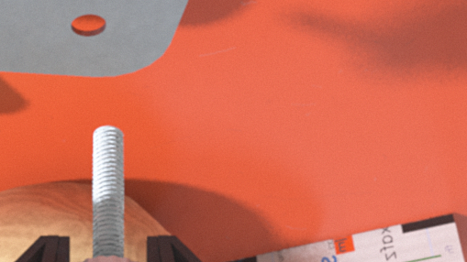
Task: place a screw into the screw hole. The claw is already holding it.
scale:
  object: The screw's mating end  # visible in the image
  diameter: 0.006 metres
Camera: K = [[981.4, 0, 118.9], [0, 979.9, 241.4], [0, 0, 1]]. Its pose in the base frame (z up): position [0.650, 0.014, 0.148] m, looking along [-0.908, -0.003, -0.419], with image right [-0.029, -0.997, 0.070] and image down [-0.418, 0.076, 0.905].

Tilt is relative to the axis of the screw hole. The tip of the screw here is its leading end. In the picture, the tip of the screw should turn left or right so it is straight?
left

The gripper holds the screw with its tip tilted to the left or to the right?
The tip is tilted to the right.

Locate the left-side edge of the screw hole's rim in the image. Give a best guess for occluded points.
[70, 26]

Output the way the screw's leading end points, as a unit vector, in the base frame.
[-0.09, -0.06, -0.99]

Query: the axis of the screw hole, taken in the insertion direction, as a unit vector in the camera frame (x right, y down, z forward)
[-0.07, -0.91, 0.42]

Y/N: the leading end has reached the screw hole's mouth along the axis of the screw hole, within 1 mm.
no

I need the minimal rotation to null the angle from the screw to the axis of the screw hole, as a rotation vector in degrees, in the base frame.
[4, -5, 0]

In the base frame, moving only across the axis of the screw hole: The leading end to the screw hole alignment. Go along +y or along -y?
+y

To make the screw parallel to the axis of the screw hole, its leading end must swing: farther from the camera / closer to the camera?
closer

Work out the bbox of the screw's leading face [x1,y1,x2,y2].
[93, 125, 123, 142]

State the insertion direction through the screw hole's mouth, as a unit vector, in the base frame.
[0.00, 0.00, -1.00]

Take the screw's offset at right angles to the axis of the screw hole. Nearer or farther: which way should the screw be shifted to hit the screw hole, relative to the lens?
Nearer

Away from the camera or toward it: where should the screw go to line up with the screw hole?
Toward it

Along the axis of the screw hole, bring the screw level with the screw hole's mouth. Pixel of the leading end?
[100, 31]

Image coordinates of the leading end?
[108, 134]

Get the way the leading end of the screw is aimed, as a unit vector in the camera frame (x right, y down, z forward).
[0.00, -0.87, 0.50]

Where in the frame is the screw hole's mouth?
[88, 25]

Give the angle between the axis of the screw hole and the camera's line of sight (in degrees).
53°

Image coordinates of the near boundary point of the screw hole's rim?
[87, 14]

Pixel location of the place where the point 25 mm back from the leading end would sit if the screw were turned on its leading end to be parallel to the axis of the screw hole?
[117, 248]

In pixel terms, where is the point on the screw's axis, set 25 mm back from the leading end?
[108, 243]

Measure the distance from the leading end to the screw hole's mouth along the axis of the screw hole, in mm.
25.0 mm

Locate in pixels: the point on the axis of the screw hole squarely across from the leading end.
[95, 129]

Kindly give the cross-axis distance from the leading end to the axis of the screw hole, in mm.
3.3 mm
